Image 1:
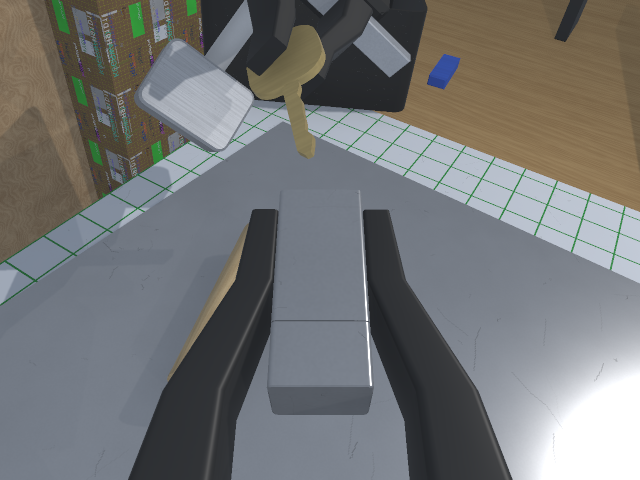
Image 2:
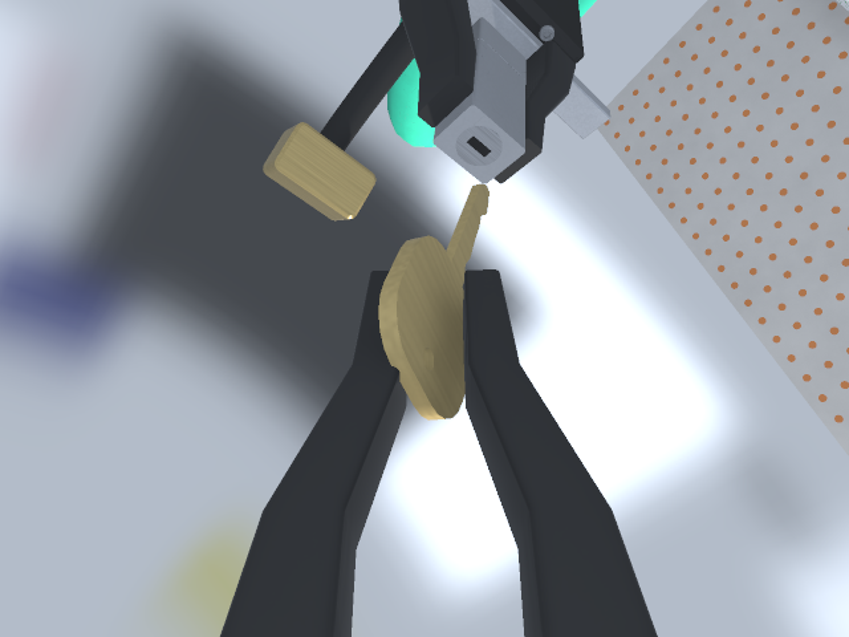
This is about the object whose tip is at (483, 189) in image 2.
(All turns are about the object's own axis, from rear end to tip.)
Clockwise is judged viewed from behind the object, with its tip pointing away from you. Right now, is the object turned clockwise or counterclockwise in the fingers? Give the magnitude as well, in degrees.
22° counterclockwise
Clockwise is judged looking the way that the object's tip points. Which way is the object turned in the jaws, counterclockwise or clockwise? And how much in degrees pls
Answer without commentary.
22° counterclockwise
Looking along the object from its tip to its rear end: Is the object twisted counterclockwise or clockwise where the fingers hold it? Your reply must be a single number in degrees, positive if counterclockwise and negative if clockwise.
-22
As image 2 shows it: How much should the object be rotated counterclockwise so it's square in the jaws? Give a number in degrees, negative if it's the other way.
-22
